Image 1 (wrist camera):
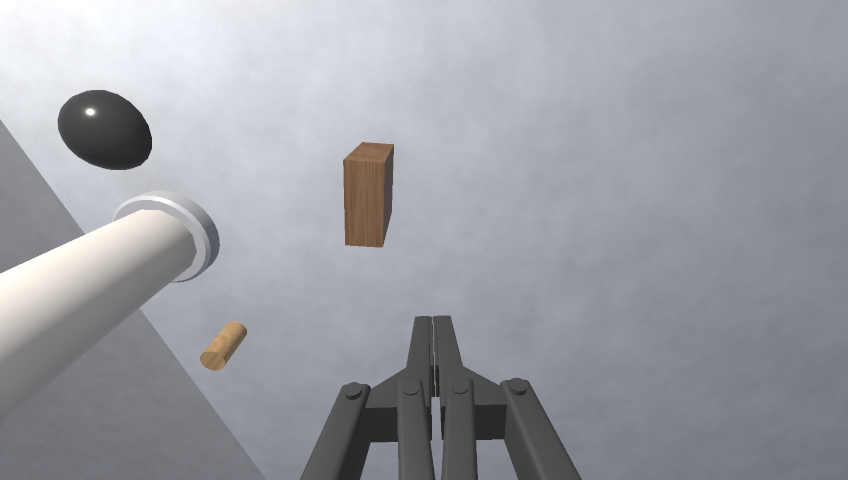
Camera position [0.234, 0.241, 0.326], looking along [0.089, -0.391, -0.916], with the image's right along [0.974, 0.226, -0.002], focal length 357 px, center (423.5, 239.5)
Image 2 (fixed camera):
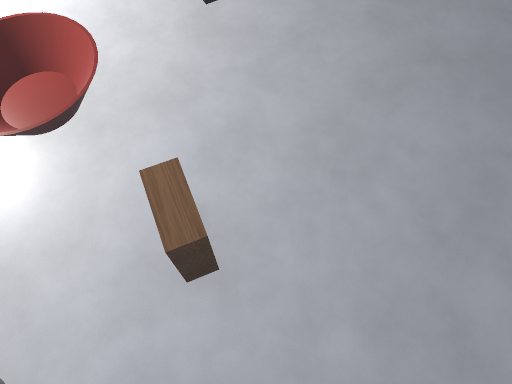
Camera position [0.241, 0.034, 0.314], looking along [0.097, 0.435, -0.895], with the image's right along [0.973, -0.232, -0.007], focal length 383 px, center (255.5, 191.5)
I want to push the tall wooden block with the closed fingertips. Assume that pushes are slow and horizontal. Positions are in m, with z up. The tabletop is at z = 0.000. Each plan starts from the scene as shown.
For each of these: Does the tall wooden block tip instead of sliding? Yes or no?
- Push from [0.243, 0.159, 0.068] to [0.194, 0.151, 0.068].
Yes
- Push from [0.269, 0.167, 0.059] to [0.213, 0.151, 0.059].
Yes
